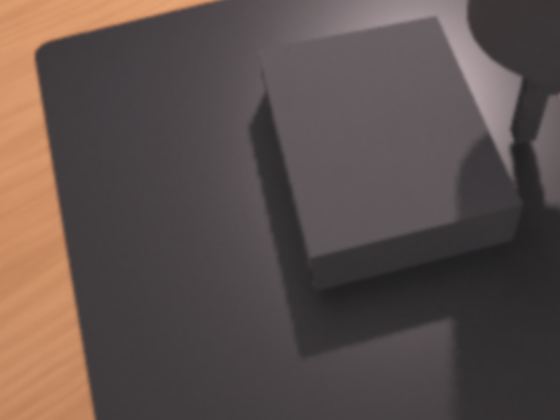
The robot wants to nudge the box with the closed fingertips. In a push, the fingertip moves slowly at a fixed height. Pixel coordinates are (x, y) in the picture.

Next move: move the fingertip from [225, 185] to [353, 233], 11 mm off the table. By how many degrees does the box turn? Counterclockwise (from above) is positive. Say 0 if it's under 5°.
22
